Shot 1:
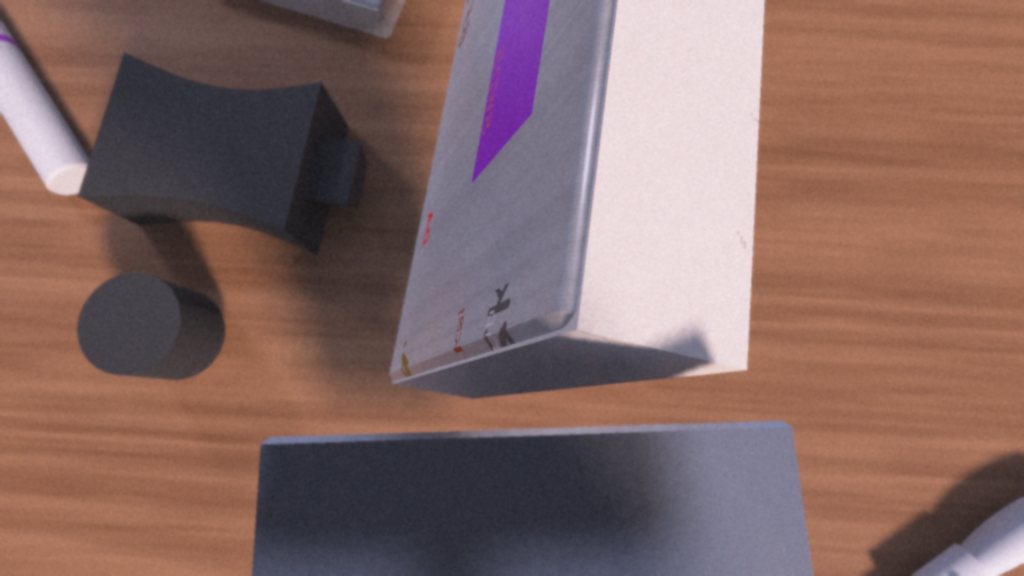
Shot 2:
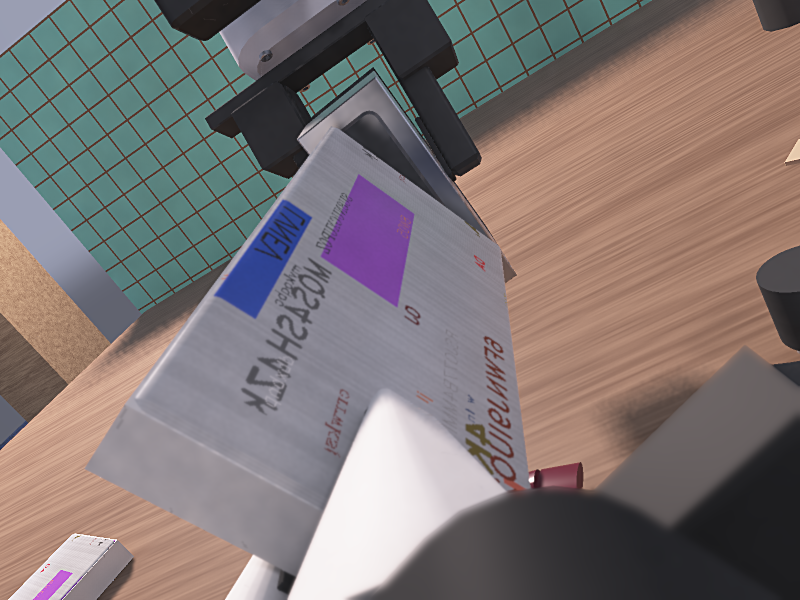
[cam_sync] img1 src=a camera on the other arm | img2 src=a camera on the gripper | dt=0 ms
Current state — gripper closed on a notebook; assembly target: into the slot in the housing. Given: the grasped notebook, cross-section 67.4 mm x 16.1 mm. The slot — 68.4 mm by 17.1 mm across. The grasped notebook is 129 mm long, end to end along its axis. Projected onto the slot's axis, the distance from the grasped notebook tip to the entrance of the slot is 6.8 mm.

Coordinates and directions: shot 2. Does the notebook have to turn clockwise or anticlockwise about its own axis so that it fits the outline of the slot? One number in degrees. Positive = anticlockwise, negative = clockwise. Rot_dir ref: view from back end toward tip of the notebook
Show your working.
Across its tip, its midline runs from (320, 145) to (486, 263)
Matched to the slot, that would run from (342, 121) to (464, 281)
So it's rolled about 18° anticlockwise
Answer: -18
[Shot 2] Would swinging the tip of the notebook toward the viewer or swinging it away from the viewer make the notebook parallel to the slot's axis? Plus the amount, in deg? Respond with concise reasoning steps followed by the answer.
Tip at (407, 206)
50 mm back along its center line: (391, 280)
If it were straight, that would be at (419, 260)
The difference has a component of 14.1 px away from the viewer
At about 3.75 px/mm, that's 14.1 / 3.75 = 3.8 mm
Its back end leans asin(3.8 / 50) = 4° that way, so its tip points toward the viewer
Answer: away, 4°
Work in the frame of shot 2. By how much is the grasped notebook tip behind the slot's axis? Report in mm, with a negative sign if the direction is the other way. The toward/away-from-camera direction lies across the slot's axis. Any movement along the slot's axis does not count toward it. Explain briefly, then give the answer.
Shot 2: tip at (407, 206), slot at (413, 211)
Shot 1: tip at (500, 379), slot at (500, 438)
Let g be the gap along the axis, d the offset away from shot 2's camera, and s the offset to the right in shot 2
s ≈ -1.6 mm
In shot 2 it looks -2.0 mm out along the axis: 0.28 g + 0.96 d + 0.01 s = -2.0
In shot 1 it looks 6.8 mm out along the axis: 1.0 g - 0.01 d = 6.8
Solving: g = 6.8 mm, d = -4.0 mm
Answer: -4.0
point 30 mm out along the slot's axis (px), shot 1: (493, 211)
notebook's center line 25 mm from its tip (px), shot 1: (529, 190)
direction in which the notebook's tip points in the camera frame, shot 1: [-0.15, 0.95, -0.27]
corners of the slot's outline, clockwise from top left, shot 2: (328, 144), (371, 110), (489, 272), (450, 299)
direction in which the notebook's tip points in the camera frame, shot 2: [0.09, -0.51, 0.86]
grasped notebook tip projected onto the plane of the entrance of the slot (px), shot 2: (405, 201)
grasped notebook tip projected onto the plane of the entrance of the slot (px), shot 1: (501, 437)
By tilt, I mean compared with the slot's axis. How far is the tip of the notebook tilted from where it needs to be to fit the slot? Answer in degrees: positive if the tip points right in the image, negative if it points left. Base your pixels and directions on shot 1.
-10°
